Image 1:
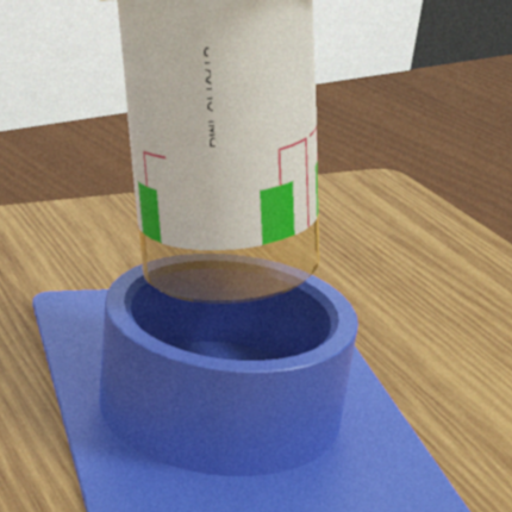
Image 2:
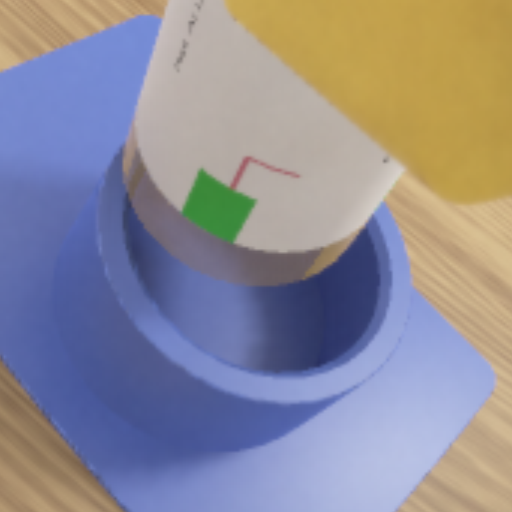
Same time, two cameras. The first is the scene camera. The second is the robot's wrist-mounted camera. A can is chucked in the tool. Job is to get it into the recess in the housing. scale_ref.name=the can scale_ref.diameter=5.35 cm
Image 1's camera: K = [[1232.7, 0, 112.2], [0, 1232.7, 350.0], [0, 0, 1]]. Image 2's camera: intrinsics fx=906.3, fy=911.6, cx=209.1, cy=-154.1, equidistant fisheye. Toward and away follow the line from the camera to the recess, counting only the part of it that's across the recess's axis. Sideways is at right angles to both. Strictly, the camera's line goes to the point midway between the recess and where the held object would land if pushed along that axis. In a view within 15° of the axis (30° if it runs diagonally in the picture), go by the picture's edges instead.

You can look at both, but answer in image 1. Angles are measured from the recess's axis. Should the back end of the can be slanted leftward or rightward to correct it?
It should be slanted rightward.
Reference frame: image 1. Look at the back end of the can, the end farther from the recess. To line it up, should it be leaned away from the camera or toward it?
Toward it
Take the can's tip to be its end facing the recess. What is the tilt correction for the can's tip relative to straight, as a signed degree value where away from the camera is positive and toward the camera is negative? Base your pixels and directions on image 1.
+2.0°
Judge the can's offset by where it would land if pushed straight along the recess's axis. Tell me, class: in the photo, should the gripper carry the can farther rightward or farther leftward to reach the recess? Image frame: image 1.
It should carry it farther rightward.
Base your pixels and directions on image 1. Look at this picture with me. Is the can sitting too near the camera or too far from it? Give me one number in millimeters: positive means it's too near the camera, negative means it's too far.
-13.2 mm
